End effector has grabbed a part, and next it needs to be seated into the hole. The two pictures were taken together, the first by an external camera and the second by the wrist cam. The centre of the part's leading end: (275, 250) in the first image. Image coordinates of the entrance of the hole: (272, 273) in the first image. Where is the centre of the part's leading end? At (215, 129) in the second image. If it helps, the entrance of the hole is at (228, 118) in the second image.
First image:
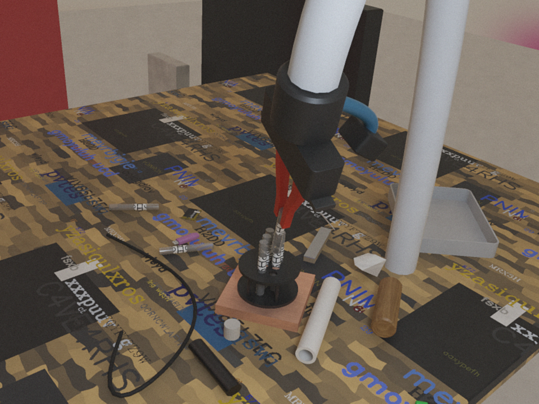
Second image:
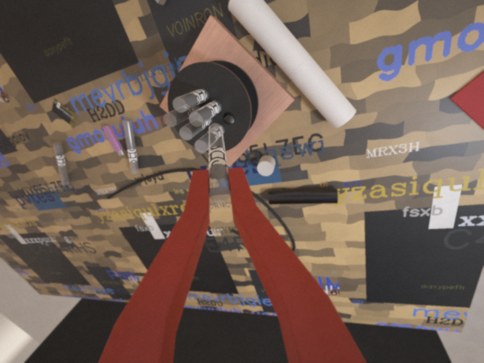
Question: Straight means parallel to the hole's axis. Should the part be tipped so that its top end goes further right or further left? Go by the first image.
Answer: left
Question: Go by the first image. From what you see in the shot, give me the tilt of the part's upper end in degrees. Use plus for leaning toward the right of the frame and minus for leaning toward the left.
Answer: 5°
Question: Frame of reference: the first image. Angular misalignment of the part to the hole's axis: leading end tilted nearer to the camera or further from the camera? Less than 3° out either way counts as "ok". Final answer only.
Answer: Further
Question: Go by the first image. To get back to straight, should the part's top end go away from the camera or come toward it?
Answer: Away
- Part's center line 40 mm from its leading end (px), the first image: (279, 230)
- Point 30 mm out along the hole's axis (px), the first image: (274, 252)
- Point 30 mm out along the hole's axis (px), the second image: (216, 128)
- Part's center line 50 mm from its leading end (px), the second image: (217, 165)
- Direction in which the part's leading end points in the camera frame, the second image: [-0.12, -0.59, 0.80]
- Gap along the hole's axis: 32.3 mm
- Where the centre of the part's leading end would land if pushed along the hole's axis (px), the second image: (228, 117)
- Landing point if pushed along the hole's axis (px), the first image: (273, 273)
